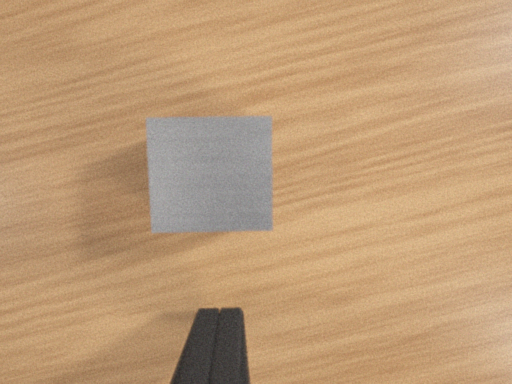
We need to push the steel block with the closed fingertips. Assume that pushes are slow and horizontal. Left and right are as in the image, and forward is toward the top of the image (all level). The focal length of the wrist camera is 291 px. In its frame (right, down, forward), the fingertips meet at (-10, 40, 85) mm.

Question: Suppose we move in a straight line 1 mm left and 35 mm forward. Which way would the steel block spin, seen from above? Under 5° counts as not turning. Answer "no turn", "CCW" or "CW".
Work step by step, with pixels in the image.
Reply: The push goes from (221, 329) to (217, 209).
In the image, it goes mostly up.
The center of mass is at (216, 173).
The push's line passes through the center of mass.
Pushing up, through the center of mass, slides it with almost no turn.
Answer: no turn

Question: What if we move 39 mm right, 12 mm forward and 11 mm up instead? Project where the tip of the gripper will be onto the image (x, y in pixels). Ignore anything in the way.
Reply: (369, 306)
